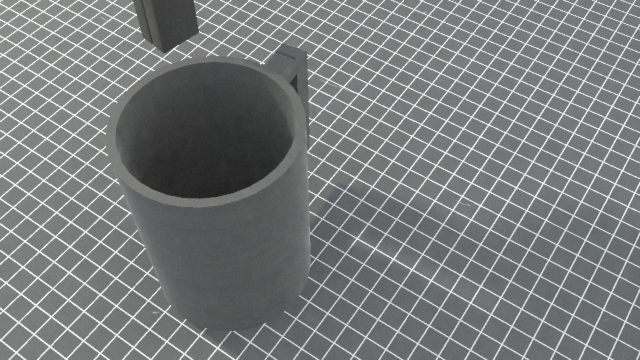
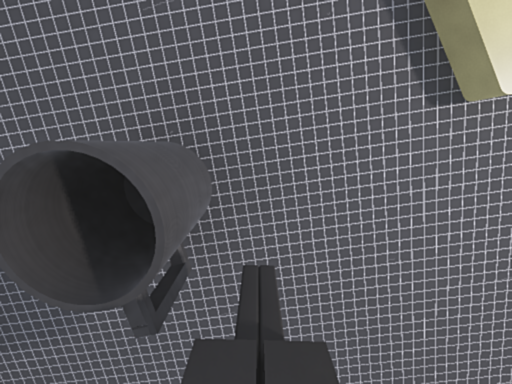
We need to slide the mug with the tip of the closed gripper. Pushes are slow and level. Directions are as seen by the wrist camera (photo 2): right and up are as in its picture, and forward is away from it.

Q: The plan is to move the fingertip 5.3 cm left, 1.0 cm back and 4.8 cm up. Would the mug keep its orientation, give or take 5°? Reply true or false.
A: false

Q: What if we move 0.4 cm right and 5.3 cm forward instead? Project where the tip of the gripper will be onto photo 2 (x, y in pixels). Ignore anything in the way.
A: (263, 254)

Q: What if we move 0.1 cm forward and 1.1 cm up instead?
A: (258, 260)

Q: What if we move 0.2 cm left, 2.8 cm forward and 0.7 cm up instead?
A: (255, 254)

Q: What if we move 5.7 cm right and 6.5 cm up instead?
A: (364, 160)

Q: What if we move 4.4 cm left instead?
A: (177, 280)

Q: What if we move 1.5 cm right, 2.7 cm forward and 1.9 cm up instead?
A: (281, 235)

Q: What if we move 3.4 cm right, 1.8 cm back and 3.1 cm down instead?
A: (332, 361)

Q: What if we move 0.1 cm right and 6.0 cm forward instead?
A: (259, 252)
